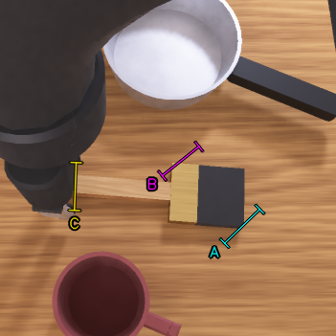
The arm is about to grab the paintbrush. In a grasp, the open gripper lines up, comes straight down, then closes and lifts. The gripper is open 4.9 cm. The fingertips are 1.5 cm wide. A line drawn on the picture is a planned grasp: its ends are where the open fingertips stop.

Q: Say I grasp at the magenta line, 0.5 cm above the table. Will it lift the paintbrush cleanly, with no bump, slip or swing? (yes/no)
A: no
